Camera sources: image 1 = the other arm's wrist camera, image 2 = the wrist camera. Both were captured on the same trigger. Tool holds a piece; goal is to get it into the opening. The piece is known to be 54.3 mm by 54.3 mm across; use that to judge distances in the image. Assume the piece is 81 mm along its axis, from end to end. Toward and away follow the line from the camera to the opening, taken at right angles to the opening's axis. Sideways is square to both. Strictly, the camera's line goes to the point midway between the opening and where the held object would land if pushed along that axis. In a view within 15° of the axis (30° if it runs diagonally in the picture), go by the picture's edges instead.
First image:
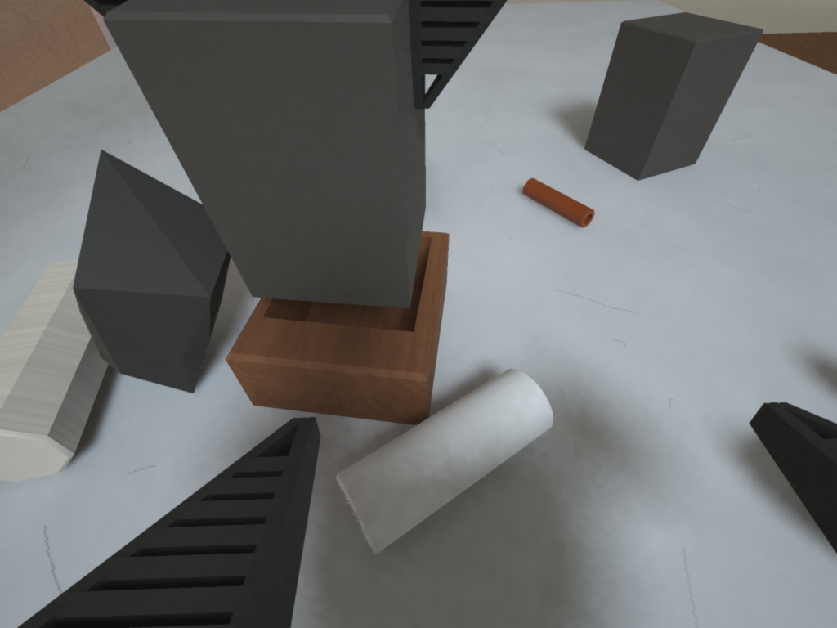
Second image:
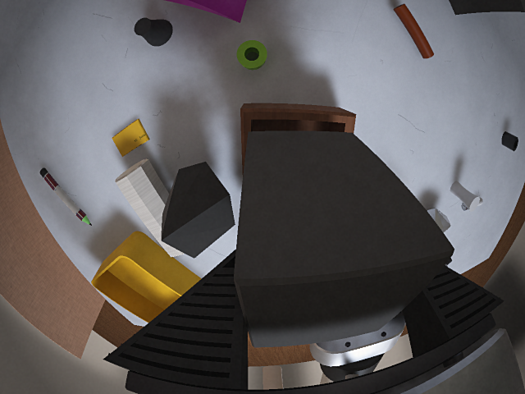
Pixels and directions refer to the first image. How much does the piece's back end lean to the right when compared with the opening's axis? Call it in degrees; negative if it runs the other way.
-1.6
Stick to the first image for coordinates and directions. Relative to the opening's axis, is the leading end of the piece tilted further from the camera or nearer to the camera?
Further
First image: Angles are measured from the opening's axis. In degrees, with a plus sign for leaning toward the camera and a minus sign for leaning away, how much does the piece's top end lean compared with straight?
+5.0°
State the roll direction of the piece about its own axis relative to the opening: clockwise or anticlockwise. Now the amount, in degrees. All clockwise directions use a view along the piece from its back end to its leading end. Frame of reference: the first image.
Anticlockwise, 1.6°
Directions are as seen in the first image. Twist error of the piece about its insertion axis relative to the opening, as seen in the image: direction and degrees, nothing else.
counterclockwise 1.6°
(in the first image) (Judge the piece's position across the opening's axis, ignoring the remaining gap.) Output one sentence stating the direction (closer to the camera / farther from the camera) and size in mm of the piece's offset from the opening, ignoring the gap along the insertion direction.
The piece is 1.1 mm closer to the camera.
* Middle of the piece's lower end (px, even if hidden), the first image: (347, 249)
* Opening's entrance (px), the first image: (355, 273)
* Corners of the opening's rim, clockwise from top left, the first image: (311, 228), (432, 237), (413, 331), (262, 317)
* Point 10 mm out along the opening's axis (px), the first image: (352, 253)
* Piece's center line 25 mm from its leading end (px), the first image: (335, 193)
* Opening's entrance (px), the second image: (297, 164)
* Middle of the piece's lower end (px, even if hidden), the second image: (299, 176)
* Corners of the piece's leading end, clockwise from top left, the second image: (250, 132), (349, 133), (334, 209), (254, 213)
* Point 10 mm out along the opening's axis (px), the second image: (300, 171)
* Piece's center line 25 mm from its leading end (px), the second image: (307, 203)
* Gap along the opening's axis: 13.2 mm
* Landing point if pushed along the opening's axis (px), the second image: (295, 167)
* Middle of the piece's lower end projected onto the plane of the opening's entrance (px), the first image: (352, 275)
